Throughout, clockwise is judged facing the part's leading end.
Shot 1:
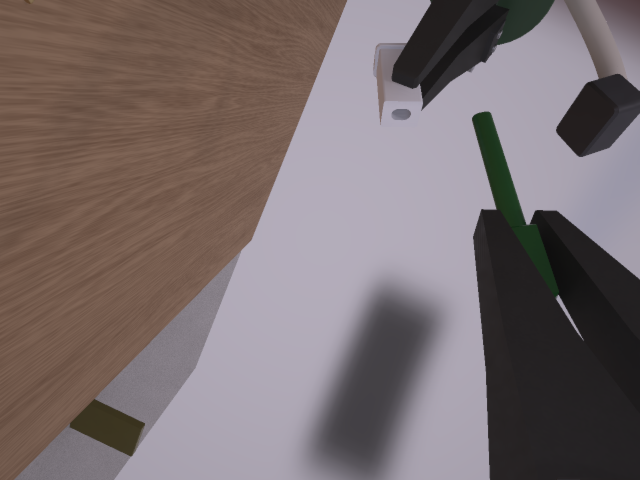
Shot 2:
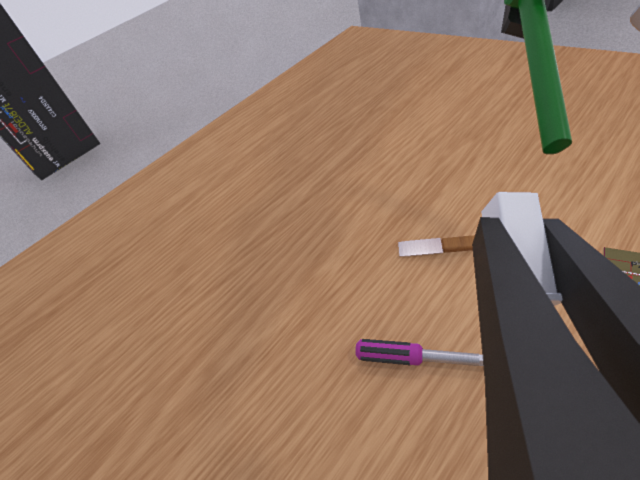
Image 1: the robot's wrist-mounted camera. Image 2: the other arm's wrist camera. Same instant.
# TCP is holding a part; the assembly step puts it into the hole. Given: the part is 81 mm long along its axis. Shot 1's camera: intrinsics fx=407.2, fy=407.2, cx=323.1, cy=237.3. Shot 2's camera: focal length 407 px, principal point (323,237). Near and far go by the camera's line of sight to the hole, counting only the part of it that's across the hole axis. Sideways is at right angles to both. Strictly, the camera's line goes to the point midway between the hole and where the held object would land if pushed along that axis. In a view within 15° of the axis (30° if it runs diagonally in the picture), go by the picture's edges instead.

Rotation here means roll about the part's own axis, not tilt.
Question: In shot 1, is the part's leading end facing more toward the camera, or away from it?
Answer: Away

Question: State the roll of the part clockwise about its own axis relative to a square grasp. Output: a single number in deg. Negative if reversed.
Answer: 17

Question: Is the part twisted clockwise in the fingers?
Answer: Yes

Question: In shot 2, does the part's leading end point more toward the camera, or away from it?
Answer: Toward
